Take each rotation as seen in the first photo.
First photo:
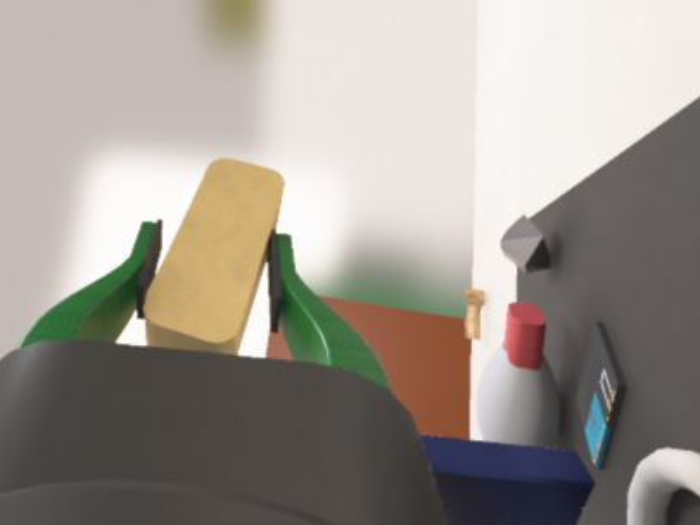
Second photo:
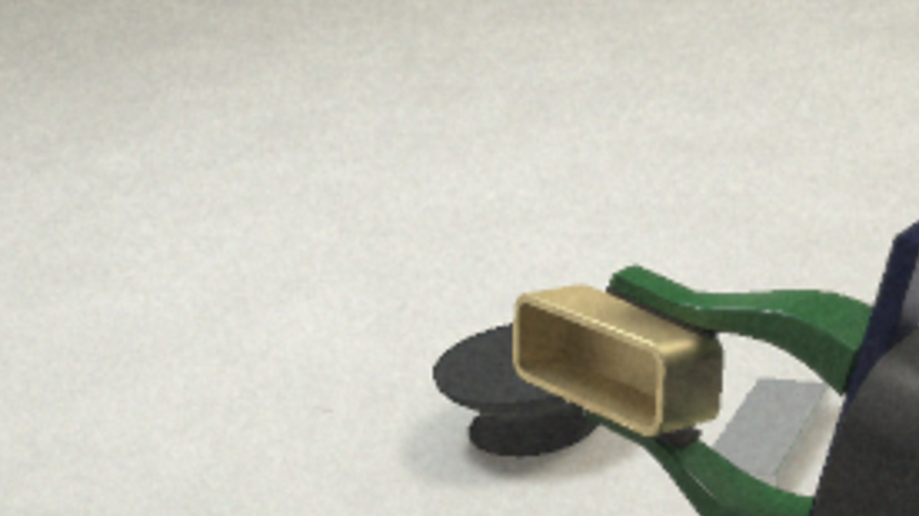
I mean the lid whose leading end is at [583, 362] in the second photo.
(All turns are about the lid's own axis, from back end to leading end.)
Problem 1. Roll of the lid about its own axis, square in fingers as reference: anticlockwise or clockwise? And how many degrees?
13° clockwise
